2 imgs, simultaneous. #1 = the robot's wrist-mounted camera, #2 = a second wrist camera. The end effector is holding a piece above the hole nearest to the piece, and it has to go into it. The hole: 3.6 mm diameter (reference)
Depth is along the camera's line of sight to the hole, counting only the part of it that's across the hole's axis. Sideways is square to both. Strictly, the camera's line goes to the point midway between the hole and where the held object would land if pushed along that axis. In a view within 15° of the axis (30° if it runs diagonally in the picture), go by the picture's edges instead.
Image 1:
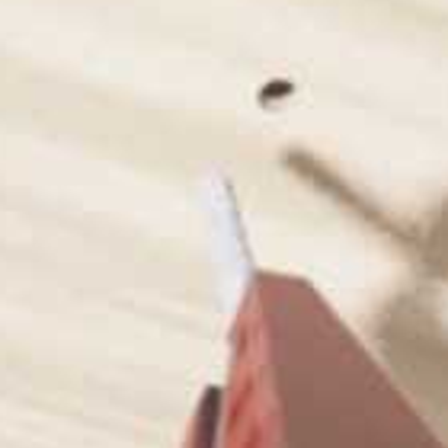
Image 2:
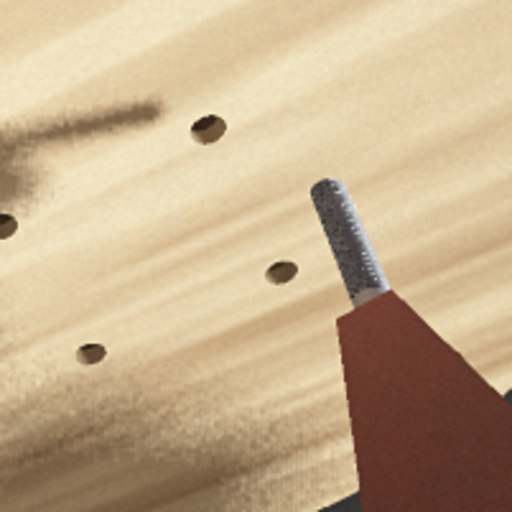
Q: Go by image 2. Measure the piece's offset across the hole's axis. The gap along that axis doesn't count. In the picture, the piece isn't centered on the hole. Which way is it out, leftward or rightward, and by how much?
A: Rightward, 6 mm

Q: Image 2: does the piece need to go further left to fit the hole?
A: yes

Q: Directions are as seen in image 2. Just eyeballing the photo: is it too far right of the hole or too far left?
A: It's too far right.

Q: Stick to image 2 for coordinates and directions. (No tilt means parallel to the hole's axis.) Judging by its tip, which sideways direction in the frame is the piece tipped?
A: Right

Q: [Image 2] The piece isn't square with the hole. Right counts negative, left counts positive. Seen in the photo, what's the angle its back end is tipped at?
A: 10°

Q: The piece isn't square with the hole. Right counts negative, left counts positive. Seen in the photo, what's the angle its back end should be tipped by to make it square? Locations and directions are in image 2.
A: -10°

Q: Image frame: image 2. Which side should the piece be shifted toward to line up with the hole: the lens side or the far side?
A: the far side

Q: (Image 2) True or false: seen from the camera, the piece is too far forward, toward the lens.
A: True

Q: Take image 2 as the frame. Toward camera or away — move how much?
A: 1 mm away from the camera.
